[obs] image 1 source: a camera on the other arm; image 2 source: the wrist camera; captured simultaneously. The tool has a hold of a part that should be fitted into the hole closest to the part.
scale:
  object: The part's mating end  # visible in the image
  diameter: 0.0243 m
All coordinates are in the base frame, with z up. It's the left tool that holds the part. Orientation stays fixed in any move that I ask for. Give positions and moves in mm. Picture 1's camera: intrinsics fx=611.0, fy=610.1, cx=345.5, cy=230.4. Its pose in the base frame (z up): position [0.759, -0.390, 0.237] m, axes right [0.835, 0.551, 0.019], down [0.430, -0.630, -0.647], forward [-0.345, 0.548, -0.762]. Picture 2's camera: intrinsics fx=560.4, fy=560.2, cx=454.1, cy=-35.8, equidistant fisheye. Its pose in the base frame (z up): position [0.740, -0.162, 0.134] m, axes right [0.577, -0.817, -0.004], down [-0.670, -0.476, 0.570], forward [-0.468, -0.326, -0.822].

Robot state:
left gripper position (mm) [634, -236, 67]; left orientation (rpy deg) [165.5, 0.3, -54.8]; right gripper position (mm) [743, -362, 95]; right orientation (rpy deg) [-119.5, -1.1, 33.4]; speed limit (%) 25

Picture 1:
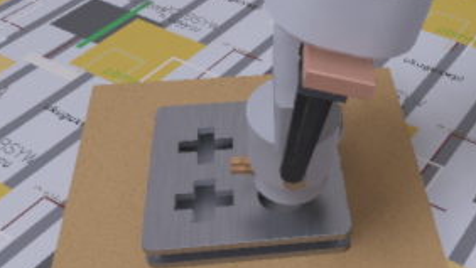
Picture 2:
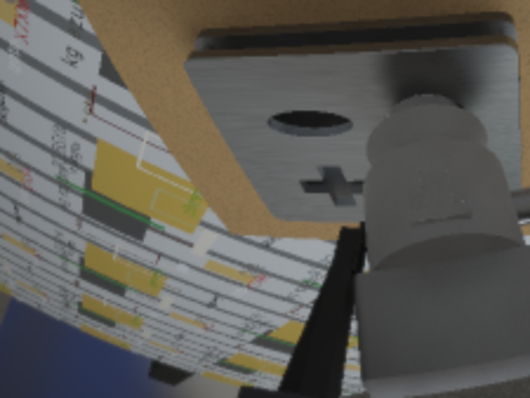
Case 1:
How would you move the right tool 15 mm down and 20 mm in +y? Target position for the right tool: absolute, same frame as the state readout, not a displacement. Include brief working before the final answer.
Now at [743, -362, 95]
Move by [0, 20, -15]
x: 743 + 0 = 743
y: -362 + 20 = -342
z: 95 - 15 = 80
So: [743, -342, 80]
